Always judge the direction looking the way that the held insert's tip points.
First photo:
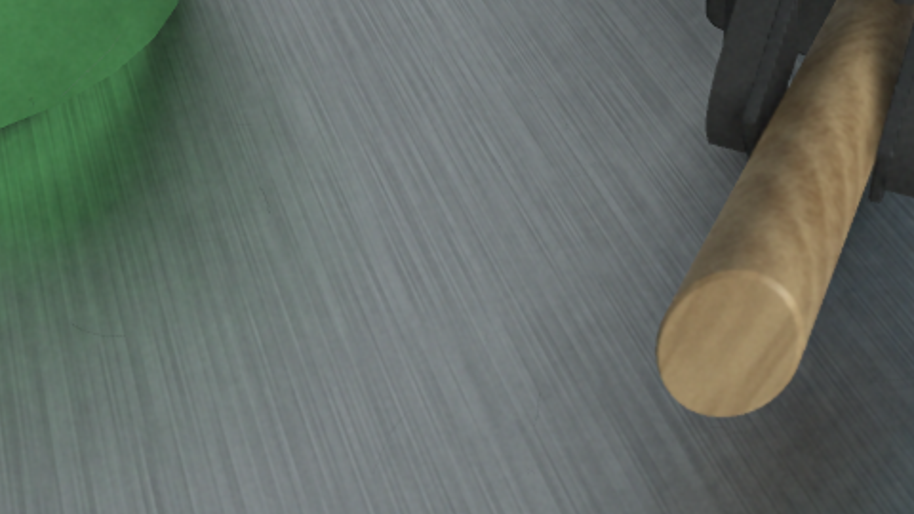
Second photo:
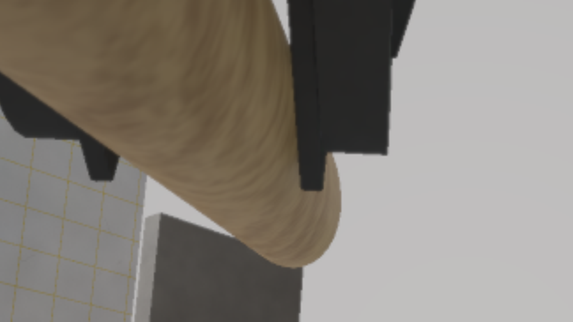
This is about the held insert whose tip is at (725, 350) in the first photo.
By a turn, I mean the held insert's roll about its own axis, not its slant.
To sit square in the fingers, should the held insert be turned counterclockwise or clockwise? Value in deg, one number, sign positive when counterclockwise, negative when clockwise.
-17

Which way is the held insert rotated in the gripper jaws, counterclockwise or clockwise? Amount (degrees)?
17° counterclockwise

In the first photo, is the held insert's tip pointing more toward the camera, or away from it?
Toward
